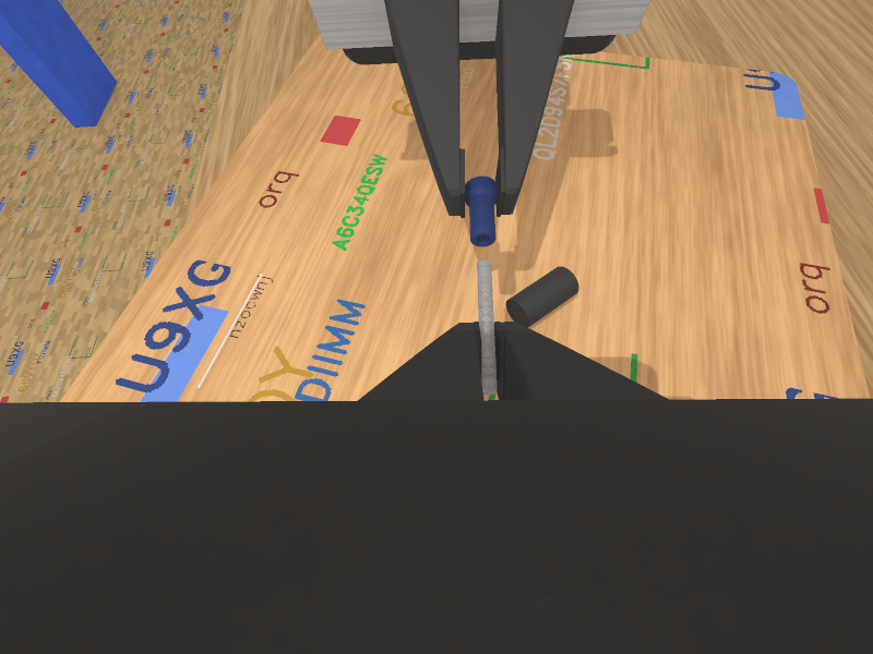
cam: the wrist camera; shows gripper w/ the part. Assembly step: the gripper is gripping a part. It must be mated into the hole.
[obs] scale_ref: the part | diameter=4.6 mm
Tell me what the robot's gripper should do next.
It's lined up and straight, so guide it straight in.
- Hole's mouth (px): (483, 240)
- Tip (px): (484, 262)
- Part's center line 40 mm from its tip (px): (488, 381)
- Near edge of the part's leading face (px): (483, 258)
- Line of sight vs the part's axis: 54.6°
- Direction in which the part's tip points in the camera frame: [0.02, -0.90, 0.44]
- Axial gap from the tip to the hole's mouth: 9 mm
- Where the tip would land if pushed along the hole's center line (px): (483, 240)
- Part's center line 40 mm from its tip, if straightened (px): (489, 382)
